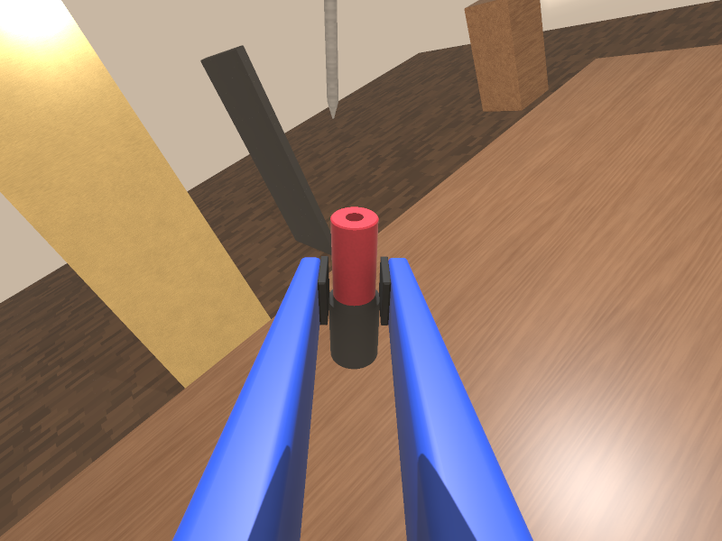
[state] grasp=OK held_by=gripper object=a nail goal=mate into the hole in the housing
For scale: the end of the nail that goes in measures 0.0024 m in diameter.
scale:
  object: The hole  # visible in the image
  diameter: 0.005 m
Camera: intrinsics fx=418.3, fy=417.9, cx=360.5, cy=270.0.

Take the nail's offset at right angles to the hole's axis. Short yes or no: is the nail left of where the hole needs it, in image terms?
Yes
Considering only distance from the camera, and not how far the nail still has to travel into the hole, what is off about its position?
It is too close to the camera
